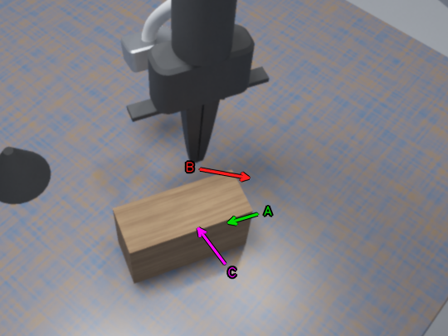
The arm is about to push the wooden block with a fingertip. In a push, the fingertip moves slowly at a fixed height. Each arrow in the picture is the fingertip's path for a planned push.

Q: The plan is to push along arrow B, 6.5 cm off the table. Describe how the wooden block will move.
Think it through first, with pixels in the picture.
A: The push goes from [200, 169] to [248, 177].
In the picture, it goes mostly right.
The center of mass is at [182, 227]. Projected to the push's height, it's at [182, 212].
The push's line passes above the center of mass.
Pushing right, above the center of mass, turns it clockwise.
Answer: It slides, and turns clockwise by about 10° (seen from above).
